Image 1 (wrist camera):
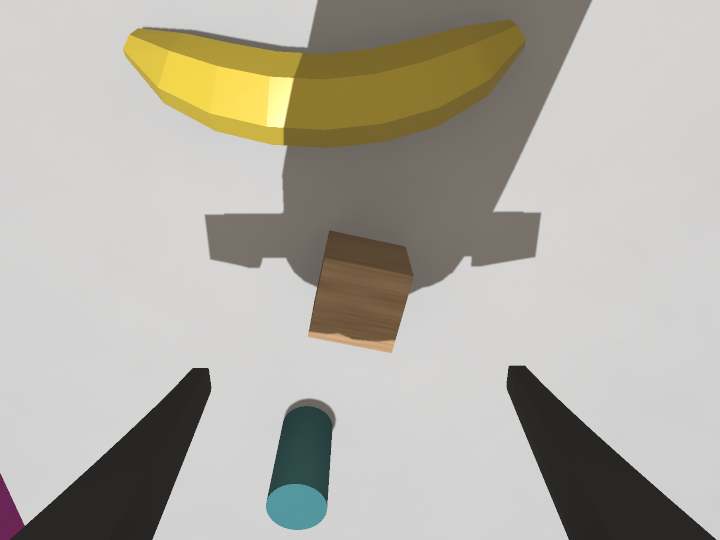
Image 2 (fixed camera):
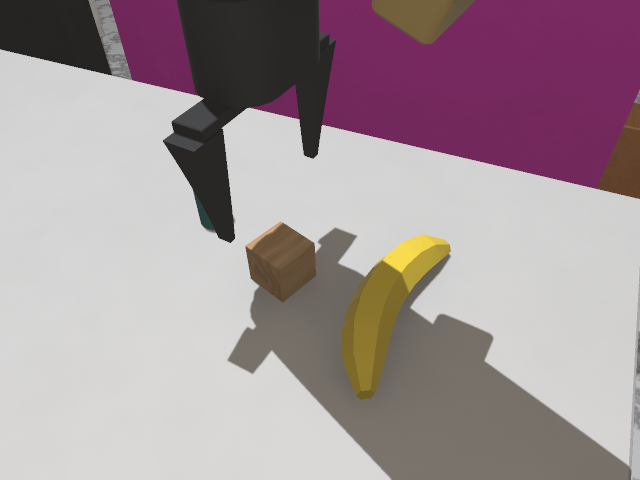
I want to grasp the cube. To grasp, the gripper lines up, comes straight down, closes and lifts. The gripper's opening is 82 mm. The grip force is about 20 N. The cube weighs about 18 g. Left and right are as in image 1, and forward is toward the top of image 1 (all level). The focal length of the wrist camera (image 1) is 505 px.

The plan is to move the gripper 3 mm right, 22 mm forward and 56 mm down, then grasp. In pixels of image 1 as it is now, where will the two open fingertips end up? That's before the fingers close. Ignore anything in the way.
(252, 239) and (478, 237)

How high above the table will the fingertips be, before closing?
15 mm

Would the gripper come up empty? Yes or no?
Yes

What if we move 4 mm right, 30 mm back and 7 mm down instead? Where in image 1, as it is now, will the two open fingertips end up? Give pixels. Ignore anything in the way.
(240, 448) and (504, 446)

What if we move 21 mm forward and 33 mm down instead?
(230, 263) and (486, 261)
